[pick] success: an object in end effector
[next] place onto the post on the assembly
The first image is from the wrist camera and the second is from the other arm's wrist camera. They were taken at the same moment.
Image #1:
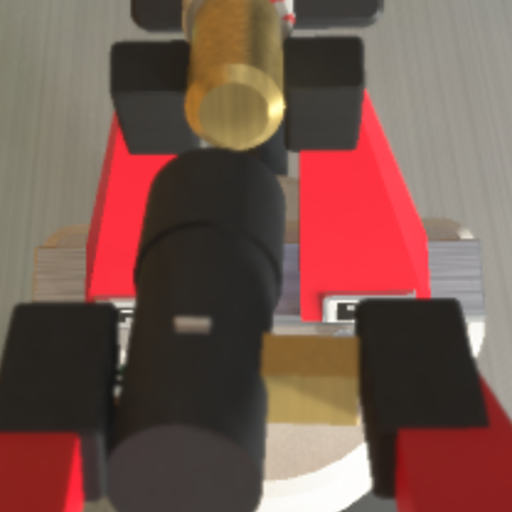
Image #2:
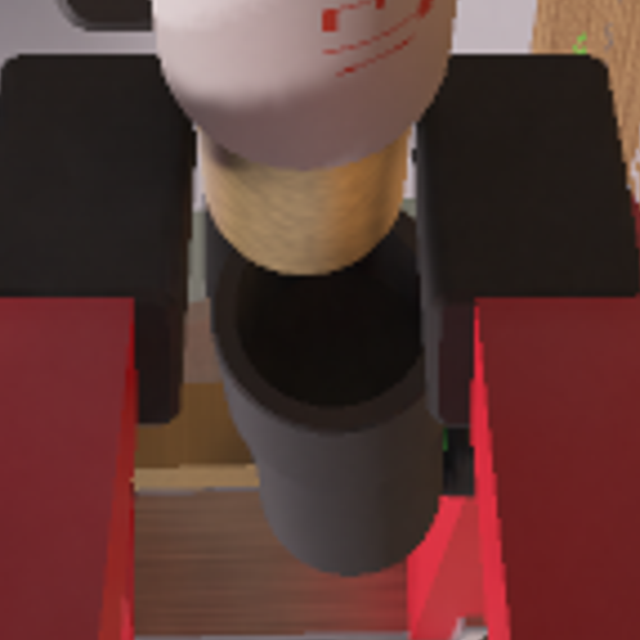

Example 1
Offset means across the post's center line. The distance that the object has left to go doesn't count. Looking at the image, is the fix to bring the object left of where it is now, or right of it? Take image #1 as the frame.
The fix is to bring it right.
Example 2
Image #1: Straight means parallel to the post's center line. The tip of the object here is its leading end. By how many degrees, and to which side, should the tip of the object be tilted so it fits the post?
2° to the left
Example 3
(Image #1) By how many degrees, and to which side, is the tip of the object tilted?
2° to the right
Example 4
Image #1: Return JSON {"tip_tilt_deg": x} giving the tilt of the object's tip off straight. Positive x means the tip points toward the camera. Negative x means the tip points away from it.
{"tip_tilt_deg": 2}
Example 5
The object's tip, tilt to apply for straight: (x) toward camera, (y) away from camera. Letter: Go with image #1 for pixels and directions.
y
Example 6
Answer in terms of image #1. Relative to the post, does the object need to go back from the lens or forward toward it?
Forward toward the lens, 4 mm.
